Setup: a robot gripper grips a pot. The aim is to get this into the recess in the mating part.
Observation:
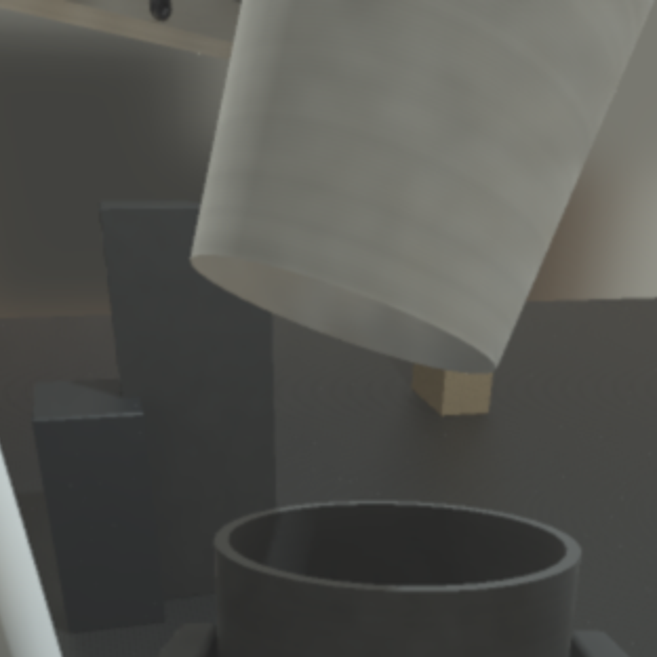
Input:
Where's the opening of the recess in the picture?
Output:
[396, 537]
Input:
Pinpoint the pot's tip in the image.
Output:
[345, 319]
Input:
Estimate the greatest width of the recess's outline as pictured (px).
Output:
338 px
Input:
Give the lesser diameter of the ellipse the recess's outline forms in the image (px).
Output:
82 px
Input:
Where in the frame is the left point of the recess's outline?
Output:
[230, 532]
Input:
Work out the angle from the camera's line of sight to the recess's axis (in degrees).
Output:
76.3°
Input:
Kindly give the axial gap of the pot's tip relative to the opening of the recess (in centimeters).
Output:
3.33 cm
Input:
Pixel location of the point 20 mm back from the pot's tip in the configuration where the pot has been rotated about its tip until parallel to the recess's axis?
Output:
[348, 162]
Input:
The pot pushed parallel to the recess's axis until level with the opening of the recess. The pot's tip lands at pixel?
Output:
[341, 546]
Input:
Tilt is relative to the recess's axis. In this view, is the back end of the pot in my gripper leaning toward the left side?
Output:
No
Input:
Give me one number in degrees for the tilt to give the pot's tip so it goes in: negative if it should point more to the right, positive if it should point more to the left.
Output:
-16.9°
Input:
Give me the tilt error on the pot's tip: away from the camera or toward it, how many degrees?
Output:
Toward the camera, 9.4°
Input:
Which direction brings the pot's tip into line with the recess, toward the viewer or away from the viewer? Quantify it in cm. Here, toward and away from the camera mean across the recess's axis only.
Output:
away, 0.69 cm
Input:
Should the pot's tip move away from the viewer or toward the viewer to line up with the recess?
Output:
away
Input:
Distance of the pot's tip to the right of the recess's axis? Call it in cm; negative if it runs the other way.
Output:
-0.87
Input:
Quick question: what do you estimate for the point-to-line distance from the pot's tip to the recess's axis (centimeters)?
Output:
1.12 cm
